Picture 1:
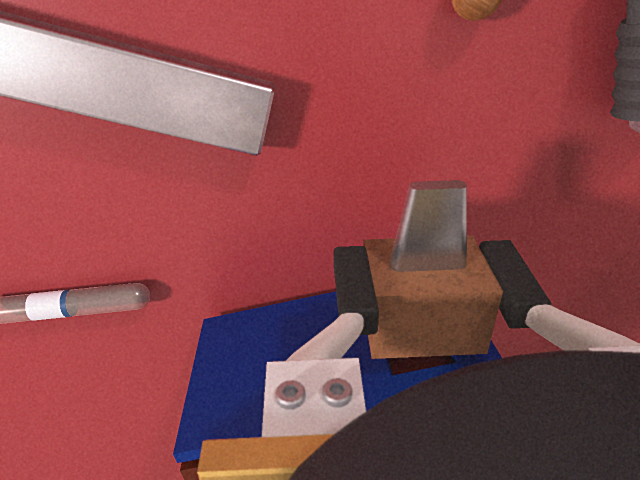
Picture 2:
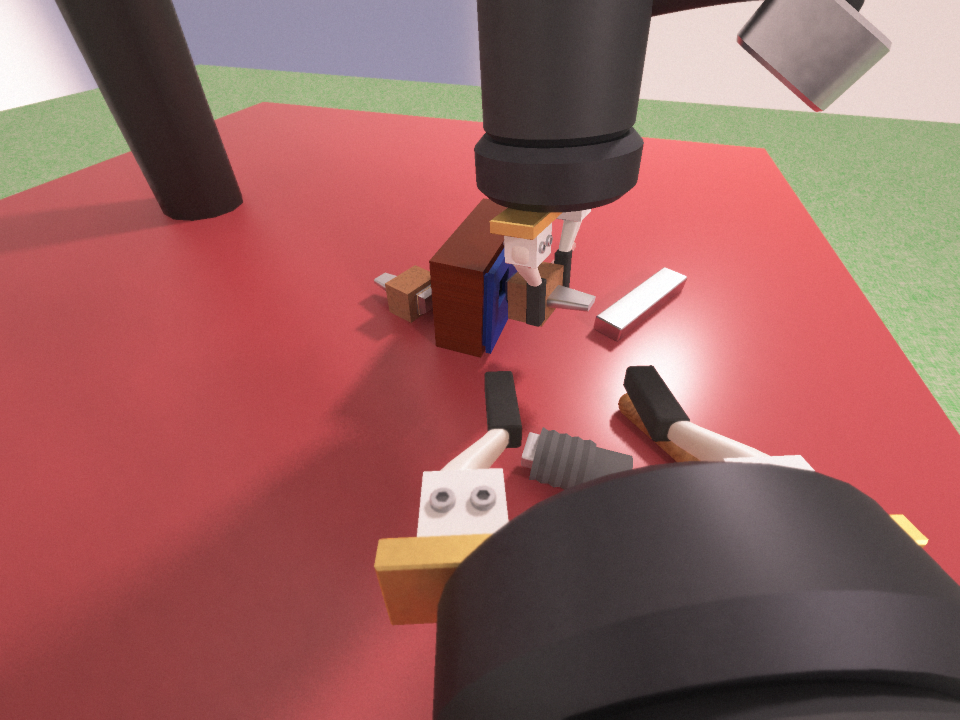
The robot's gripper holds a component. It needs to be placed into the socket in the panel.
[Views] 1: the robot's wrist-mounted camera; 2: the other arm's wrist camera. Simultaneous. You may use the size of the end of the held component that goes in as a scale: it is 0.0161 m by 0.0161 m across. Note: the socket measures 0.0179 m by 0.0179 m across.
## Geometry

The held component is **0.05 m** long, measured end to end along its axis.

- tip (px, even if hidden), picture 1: [418, 339]
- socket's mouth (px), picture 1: [416, 346]
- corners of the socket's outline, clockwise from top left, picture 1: [380, 333], [437, 321], [456, 360], [392, 373]
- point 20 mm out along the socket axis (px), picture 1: [408, 290]
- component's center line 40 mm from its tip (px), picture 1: [433, 220]
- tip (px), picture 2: [509, 286]
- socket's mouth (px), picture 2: [503, 287]
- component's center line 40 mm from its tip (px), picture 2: [574, 300]
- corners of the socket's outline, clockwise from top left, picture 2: [508, 266], [507, 291], [498, 307], [499, 282]
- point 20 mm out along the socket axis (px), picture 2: [536, 294]
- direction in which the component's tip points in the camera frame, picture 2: [-0.87, -0.27, 0.41]
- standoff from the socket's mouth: 4 mm
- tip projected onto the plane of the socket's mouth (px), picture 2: [503, 285]
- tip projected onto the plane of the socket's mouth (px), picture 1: [419, 349]
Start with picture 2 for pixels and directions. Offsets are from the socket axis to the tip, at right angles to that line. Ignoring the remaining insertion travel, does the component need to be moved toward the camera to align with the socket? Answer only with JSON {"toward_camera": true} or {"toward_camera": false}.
{"toward_camera": false}
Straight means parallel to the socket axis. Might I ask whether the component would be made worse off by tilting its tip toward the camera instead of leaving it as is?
No
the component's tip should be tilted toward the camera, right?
yes
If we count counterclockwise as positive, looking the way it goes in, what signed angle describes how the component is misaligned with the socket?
-3°
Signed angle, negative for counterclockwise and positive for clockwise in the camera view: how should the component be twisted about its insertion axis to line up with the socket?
-3°
